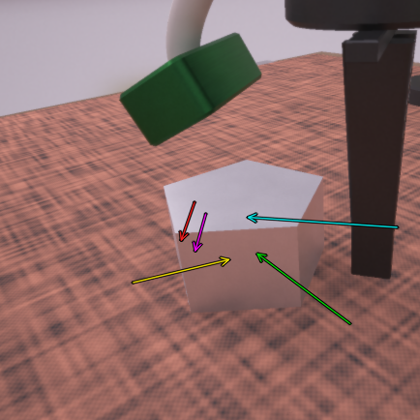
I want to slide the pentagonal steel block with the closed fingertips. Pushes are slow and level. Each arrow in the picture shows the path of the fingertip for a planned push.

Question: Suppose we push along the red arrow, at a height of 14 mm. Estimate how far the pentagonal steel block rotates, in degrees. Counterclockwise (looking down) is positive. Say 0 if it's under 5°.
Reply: 25
